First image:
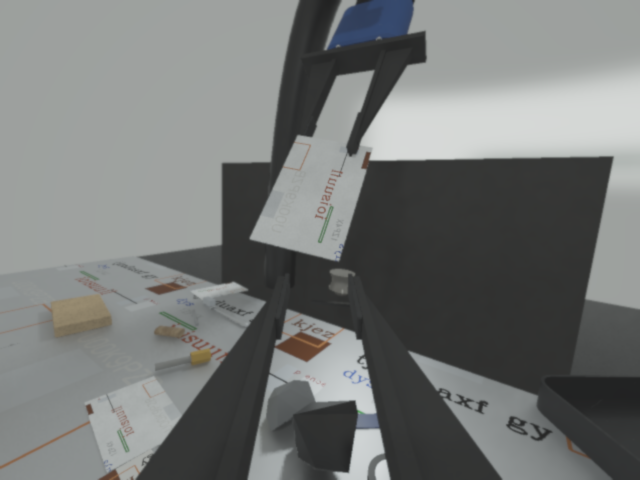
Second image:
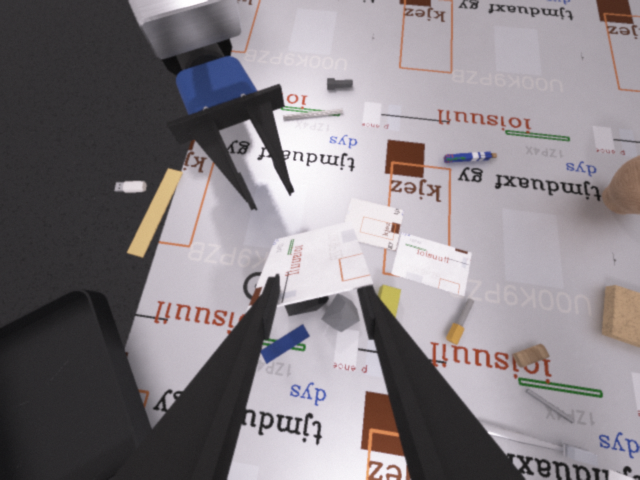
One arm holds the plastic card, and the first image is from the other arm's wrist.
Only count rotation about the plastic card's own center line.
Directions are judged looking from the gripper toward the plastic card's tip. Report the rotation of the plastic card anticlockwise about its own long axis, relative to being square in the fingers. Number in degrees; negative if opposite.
15
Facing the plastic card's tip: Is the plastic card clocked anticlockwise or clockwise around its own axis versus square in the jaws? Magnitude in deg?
Clockwise, 15 degrees
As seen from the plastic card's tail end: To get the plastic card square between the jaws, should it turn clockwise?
Yes
